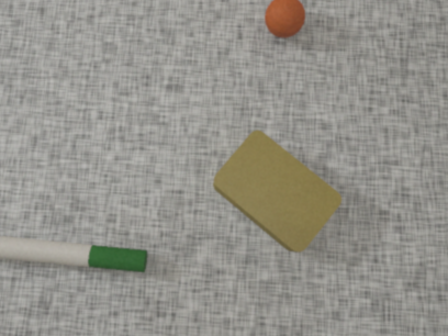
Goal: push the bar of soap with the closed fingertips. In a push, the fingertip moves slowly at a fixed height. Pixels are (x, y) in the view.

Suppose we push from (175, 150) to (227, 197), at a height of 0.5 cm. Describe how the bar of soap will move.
It slides, and turns counterclockwise by about 15° (seen from above).
